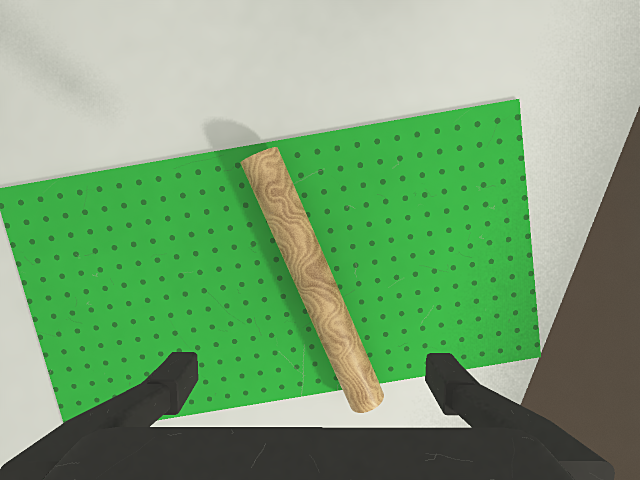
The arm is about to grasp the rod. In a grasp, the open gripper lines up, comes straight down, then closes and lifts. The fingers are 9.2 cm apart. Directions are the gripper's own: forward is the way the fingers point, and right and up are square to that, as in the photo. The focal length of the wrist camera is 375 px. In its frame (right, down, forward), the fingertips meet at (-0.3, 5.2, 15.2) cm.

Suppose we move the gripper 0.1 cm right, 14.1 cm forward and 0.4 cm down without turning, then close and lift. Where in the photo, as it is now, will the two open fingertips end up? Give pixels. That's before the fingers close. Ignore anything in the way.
(255, 283) and (373, 284)

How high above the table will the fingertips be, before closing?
1.7 cm

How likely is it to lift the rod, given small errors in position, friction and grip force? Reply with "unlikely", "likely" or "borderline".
borderline
